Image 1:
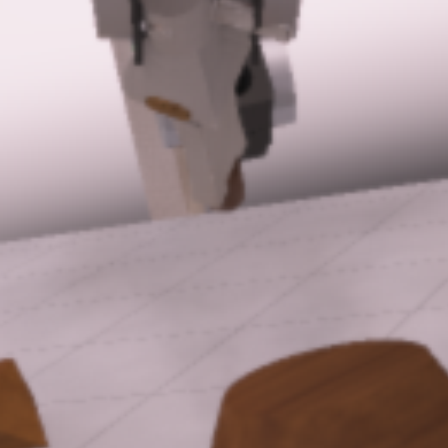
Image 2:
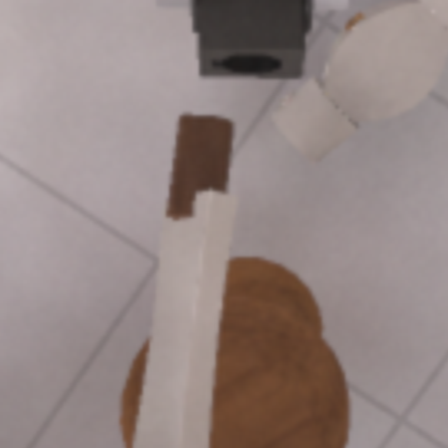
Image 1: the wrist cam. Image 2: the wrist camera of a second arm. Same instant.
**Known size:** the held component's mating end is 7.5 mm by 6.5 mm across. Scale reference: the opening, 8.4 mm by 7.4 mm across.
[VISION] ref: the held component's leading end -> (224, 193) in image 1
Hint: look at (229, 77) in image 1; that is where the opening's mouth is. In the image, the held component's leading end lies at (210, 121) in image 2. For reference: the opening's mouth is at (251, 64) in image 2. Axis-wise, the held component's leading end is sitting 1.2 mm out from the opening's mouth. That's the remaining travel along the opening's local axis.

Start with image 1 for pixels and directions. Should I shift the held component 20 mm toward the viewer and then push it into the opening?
No. That move goes the wrong way. Tilt the held component's tail end 5.0 degrees to the right and 2.6 degrees away from the viewer, pivoting on its tip. Twist it 34.3 degrees anticlockwise, as seen from its tail end. Shift the held component 20 mm away from the viewer. Then guide it straight in.
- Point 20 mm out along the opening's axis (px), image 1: (232, 20)
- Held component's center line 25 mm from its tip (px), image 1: (212, 135)
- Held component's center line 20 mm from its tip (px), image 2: (191, 273)
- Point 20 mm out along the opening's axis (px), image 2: (249, 229)
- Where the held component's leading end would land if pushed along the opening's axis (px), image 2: (210, 112)
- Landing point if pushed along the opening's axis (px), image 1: (224, 196)
